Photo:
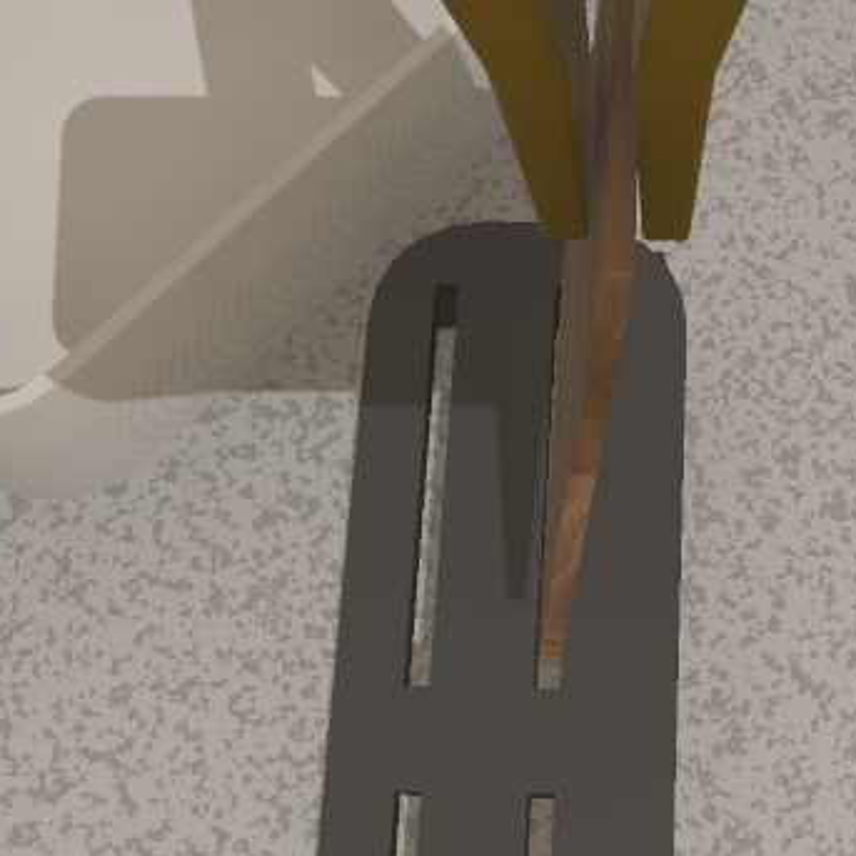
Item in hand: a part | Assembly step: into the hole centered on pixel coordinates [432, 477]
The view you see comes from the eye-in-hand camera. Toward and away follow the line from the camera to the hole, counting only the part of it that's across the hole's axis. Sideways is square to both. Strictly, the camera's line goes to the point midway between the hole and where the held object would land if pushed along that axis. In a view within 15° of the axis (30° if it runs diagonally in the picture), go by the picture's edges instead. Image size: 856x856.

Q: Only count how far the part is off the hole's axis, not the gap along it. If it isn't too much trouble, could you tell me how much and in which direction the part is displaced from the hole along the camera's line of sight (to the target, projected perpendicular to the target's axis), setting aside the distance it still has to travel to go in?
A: 13.2 mm toward the camera

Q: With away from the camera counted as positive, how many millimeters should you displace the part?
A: 13.2 mm

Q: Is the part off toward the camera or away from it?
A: toward

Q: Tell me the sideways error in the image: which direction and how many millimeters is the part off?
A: Right, 16.6 mm

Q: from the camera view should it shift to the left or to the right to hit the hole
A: to the left

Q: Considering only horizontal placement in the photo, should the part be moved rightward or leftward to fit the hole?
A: It should be moved leftward.

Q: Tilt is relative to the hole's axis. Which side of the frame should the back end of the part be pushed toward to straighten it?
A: Left

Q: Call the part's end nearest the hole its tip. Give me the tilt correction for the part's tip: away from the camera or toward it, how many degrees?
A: Away from the camera, 10°

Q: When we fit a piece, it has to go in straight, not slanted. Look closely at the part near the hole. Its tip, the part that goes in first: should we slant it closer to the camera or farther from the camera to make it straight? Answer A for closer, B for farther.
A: B

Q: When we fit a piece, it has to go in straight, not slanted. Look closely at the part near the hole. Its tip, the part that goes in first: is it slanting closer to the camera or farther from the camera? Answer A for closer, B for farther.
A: A
